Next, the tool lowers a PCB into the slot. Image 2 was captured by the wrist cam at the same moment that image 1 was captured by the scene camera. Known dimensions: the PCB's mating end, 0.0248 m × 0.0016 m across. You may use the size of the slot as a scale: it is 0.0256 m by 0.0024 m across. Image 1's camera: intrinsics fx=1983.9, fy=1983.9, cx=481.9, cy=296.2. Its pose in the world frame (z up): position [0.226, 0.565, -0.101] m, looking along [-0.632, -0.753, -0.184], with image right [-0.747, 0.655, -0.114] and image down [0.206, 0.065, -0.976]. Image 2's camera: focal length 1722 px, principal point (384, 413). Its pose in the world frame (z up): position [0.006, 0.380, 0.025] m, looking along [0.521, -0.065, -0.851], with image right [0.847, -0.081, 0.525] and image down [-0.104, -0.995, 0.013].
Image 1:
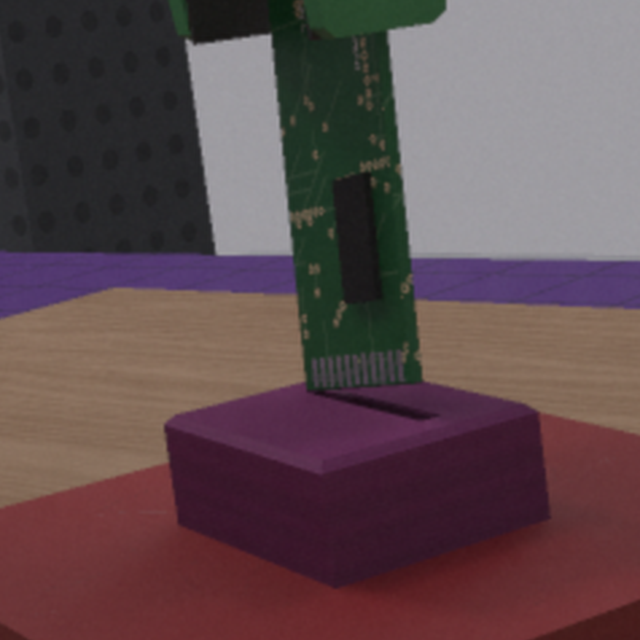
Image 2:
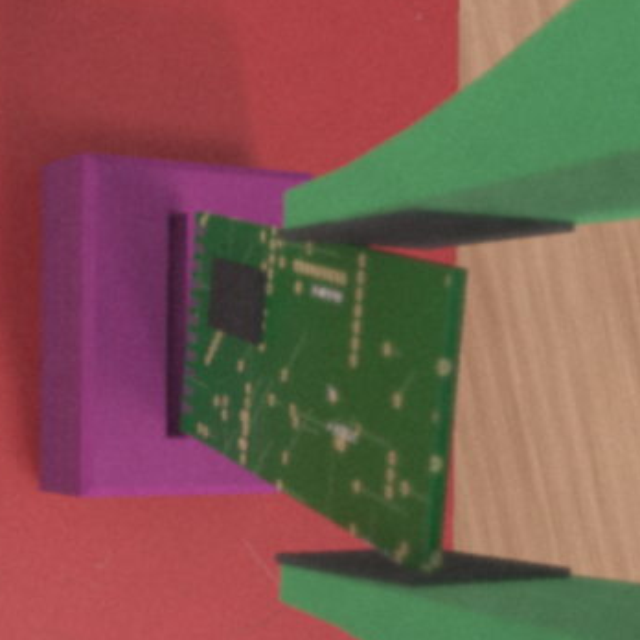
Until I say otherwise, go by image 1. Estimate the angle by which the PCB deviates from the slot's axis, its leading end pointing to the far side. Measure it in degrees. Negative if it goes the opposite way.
-12
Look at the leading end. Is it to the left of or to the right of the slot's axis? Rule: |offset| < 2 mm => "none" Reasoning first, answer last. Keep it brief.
Leading end at (362, 387), slot at (370, 403)
Gap along the axis ≈ 2.2 mm
Pushed straight in, it lands at (364, 405)
Its miss has a component of 6.3 px left
Scale that way ≈ 8.41 px/mm
Offset = 6.3 / 8.41 = 0.7 mm
So: none
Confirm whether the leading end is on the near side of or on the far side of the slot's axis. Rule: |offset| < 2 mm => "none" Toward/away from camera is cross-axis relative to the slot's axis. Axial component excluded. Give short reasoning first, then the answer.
Image 1: leading end at (362, 387), slot at (370, 403)
Image 2: leading end at (194, 321), slot at (178, 323)
Let g be the gap along the axis, d the offset away from image 1's camera, and s the offset to the right in image 1
s ≈ -0.8 mm
In image 1 it looks 2.0 mm out along the axis: 0.97 g + 0.23 d = 2.0
In image 2 it looks -0.1 mm across the axis (down is positive): 0.81 d - 0.58 s = -0.1
Solving: g = 2.2 mm, d = -0.7 mm
So: none
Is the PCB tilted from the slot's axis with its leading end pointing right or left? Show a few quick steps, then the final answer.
Leading end at (362, 387)
30 mm back along its center line: (337, 136)
If it were straight, that would be at (330, 137)
The difference has a component of 7.3 px right
At about 8.52 px/mm, that's 7.3 / 8.52 = 0.9 mm
Its rear end leans asin(0.9 / 30) = 2° that way, so its leading end points left
So: left
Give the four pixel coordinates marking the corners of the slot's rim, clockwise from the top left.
(308, 392), (325, 387), (438, 415), (420, 420)
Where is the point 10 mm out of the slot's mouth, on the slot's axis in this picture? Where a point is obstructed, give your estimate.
(360, 321)
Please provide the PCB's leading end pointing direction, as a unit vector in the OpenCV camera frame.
[0.10, 0.99, -0.02]
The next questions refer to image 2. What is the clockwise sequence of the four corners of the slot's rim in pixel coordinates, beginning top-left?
(169, 210), (188, 211), (186, 435), (167, 436)
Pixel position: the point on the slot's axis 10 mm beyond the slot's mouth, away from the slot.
(216, 320)
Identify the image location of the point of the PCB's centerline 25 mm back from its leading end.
(270, 352)
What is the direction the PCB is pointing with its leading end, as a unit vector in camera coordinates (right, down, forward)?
[-0.40, -0.17, 0.90]
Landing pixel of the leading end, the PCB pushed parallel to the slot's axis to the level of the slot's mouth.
(185, 322)
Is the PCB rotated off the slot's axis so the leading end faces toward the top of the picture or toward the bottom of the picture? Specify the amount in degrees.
8° up
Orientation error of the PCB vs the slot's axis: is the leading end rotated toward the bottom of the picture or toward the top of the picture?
up
